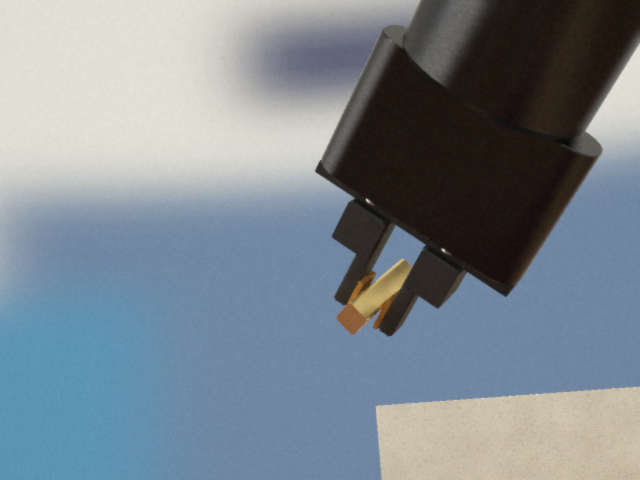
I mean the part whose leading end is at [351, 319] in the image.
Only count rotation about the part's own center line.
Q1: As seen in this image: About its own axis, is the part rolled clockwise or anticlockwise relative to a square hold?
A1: Clockwise
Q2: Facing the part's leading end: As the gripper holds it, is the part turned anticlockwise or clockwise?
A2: Clockwise
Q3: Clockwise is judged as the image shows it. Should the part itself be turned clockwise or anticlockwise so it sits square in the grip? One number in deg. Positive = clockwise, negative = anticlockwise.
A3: -13.7
